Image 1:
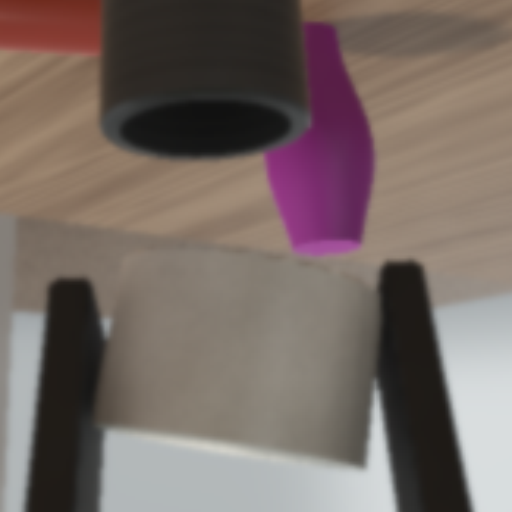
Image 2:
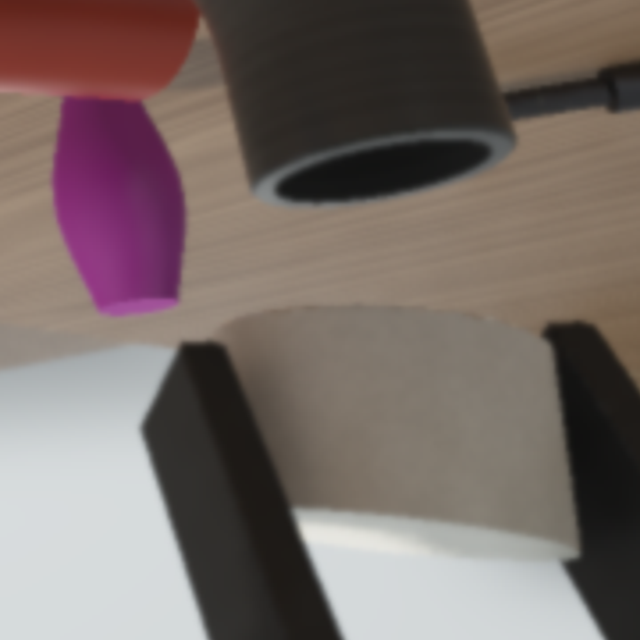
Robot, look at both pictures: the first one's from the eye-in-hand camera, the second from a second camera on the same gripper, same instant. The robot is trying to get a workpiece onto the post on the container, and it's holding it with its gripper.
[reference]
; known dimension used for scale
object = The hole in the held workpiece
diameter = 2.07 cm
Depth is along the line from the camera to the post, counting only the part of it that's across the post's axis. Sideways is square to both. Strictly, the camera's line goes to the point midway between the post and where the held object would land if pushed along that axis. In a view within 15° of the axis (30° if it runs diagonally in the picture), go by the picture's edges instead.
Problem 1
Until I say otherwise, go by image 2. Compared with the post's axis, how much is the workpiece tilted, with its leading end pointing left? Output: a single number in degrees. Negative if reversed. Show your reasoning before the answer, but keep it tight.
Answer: Leading end at (370, 344)
10 mm back along its center line: (379, 464)
If it were straight, that would be at (403, 466)
The difference has a component of 22.5 px left
At about 13.61 px/mm, that's 22.5 / 13.61 = 1.7 mm
Its back end leans asin(1.7 / 10) = 10° that way, so its leading end points right
So: -10

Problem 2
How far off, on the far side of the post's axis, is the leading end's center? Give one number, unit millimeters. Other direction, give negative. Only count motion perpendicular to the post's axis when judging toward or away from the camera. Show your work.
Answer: Image 2: leading end at (370, 344), post at (378, 173)
Image 1: leading end at (252, 280), post at (206, 130)
Let g be the gap along the axis, d the offset away from image 2's camera, and s the offset to the right in image 2
s ≈ -3.9 mm
In image 2 it looks 14.2 mm out along the axis: 0.97 g + 0.26 d + 0.01 s = 14.2
In image 1 it looks 4.0 mm across the axis (right is positive): 0.53 d + 0.85 s = 4.0
Solving: g = 11.0 mm, d = 13.8 mm
So: 13.8

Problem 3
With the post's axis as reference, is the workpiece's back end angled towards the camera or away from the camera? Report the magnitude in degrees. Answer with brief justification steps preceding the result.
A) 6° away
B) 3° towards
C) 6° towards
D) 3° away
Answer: If it were straight, the workpiece would be seen about 82° from end-on
It's seen about 76° from end-on
Its back end leans 82 - 76 = 6° towards the camera, so its leading end points away from the camera
So: C
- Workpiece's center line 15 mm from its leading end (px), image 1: (228, 442)
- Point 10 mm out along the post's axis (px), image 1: (210, 241)
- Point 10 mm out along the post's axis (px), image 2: (415, 299)
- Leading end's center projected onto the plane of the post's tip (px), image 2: (337, 222)
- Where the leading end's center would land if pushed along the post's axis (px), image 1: (247, 173)

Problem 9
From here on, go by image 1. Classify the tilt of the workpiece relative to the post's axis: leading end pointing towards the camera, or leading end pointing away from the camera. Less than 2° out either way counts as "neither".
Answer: neither

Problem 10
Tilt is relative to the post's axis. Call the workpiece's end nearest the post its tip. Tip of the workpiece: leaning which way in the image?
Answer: Right

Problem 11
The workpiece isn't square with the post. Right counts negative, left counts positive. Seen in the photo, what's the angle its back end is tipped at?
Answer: 12°
